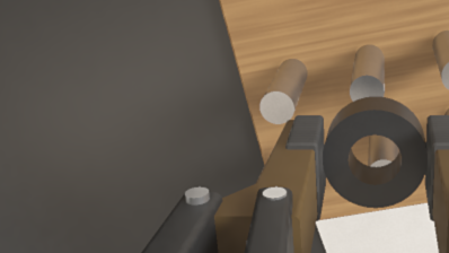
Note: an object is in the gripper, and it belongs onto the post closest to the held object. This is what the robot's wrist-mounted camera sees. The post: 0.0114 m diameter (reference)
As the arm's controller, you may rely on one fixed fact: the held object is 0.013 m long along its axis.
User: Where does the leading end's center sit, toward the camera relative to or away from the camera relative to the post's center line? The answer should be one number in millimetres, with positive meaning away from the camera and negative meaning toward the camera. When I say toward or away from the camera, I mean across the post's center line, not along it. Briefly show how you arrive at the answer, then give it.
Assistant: Leading end at (375, 143), post at (367, 92)
Gap along the axis ≈ 39.8 mm
Pushed straight on, it lands at (376, 98)
Its miss has a component of 5.5 px away from the camera
Scale that way ≈ 2.9 px/mm
Offset = 5.5 / 2.9 = 1.9 mm
So: 1.9
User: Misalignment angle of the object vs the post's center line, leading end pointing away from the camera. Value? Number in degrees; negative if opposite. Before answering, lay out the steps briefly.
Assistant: Leading end at (375, 143)
10 mm back along its center line: (375, 156)
If it were straight, that would be at (375, 158)
The difference has a component of 1.3 px toward the camera
At about 3.54 px/mm, that's 1.3 / 3.54 = 0.4 mm
Its rear end leans asin(0.4 / 10) = 2° that way, so its leading end points away from the camera
So: 2
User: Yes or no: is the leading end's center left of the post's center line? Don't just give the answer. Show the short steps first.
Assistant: Leading end at (375, 143), post at (367, 92)
Gap along the axis ≈ 39.8 mm
Pushed straight on, it lands at (376, 98)
Its miss has a component of 10.1 px right
Scale that way ≈ 3.04 px/mm
Offset = 10.1 / 3.04 = 3.3 mm
So: no
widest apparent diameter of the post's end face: 35 px
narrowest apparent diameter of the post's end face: 33 px
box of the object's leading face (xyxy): [326, 96, 425, 188]
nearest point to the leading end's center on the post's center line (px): (363, 136)
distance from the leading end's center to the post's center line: 3.8 mm
